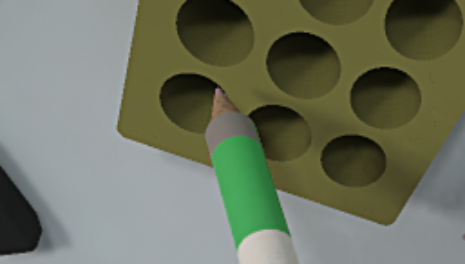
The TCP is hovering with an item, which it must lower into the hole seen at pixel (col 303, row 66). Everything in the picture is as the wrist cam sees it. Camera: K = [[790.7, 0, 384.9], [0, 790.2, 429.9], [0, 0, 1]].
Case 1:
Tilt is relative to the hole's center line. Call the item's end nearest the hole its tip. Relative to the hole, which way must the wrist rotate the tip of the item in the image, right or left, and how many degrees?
Right, 17.9 degrees
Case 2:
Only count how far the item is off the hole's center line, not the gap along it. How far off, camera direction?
5.0 mm too far from the camera.
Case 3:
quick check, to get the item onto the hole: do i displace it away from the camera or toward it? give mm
toward the camera, 5.0 mm
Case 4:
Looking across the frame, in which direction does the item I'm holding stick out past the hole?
To the left.
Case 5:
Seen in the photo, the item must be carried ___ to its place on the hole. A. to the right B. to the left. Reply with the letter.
A
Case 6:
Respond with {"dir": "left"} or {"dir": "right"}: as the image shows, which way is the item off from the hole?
{"dir": "left"}
